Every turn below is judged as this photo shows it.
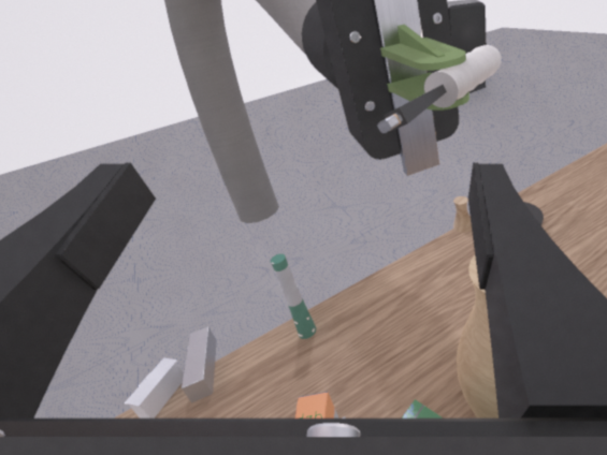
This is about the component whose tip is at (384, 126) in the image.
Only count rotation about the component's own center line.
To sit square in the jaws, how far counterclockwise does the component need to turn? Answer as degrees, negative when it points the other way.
-25
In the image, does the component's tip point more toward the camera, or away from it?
Toward
